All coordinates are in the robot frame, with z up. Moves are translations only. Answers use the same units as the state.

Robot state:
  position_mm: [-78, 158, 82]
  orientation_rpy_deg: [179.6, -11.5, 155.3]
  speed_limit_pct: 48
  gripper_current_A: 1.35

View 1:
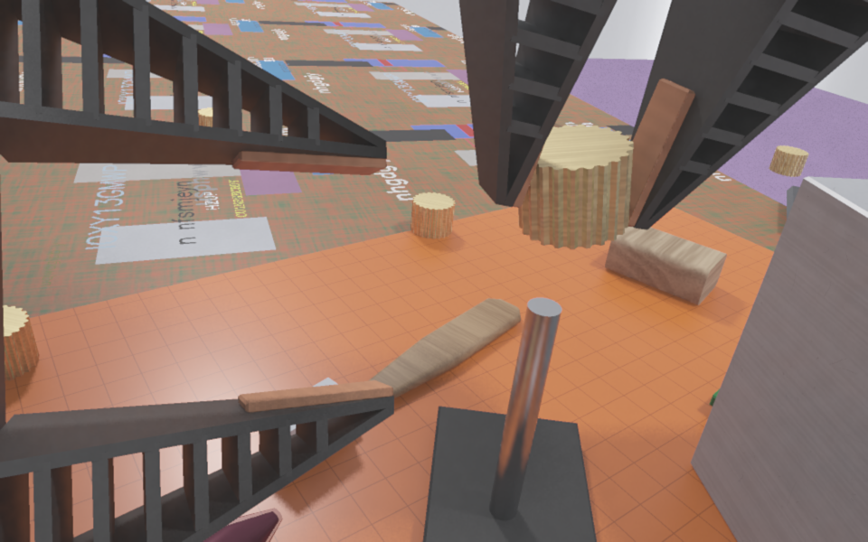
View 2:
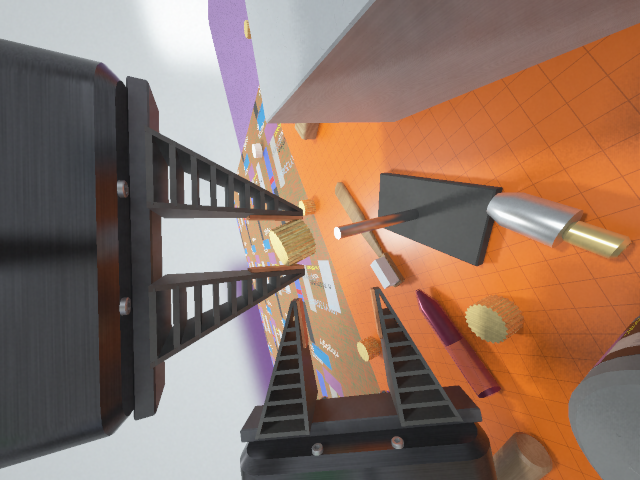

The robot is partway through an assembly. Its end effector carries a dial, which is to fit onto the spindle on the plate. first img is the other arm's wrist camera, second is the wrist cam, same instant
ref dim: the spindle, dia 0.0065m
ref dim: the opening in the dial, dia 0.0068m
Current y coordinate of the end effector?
158 mm
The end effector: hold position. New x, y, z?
[-78, 158, 82]
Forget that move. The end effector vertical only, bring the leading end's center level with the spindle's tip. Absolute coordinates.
[-78, 158, 65]
